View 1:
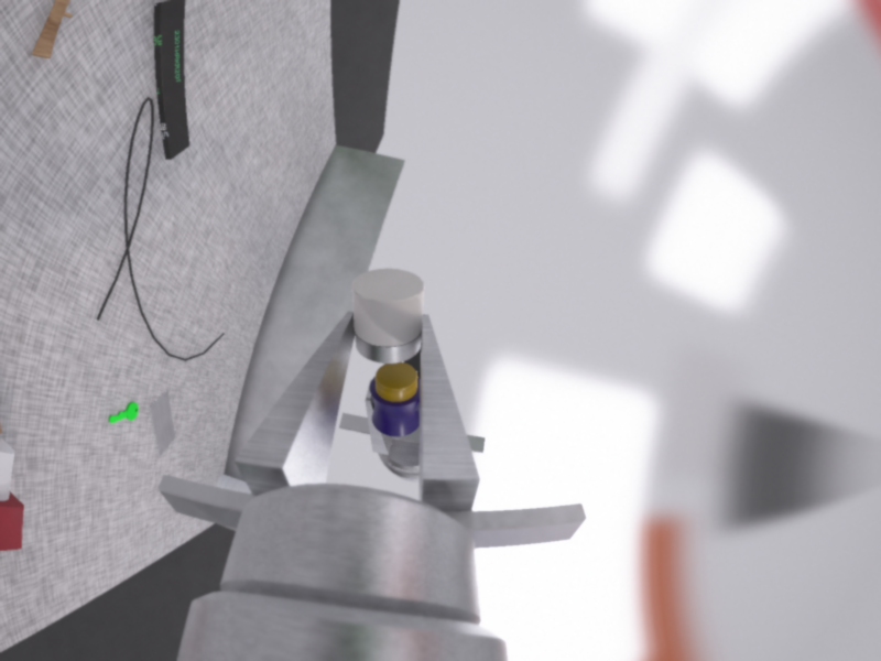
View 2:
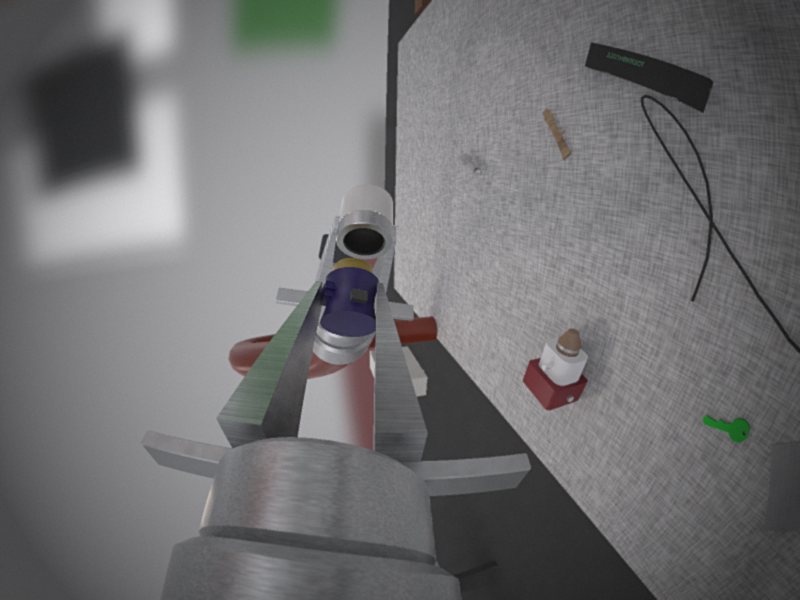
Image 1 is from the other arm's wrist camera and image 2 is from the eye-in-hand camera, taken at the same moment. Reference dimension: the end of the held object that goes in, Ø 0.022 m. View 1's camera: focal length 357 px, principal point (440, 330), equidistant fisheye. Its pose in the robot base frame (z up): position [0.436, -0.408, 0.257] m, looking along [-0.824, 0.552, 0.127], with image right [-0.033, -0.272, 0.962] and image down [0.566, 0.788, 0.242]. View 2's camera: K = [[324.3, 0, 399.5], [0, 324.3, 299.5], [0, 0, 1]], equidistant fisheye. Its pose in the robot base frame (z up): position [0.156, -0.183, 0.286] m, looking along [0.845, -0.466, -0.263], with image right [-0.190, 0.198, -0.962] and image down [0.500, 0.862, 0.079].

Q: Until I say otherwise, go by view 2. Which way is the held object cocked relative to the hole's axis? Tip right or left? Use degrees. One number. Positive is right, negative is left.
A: 0

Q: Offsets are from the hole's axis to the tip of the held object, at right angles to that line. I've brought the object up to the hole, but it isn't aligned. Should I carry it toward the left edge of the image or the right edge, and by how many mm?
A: The right edge, 4.7 mm

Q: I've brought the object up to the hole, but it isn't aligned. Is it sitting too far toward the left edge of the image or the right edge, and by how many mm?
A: The left edge, 4.7 mm

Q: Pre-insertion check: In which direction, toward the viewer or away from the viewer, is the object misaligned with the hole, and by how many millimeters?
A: Away from the viewer, 3.0 mm

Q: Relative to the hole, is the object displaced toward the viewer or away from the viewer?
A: Away from the viewer

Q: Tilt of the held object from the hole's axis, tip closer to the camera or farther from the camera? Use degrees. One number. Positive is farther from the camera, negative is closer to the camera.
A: 0
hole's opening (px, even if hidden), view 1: (388, 343)
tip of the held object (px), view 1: (396, 374)
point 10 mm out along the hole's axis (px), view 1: (388, 358)
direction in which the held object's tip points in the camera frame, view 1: [0.08, -0.82, -0.57]
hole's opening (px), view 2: (364, 242)
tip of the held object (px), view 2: (353, 269)
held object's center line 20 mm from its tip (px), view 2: (350, 301)
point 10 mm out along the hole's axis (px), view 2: (363, 256)
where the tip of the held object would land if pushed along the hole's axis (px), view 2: (355, 245)
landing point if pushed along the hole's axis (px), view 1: (396, 347)
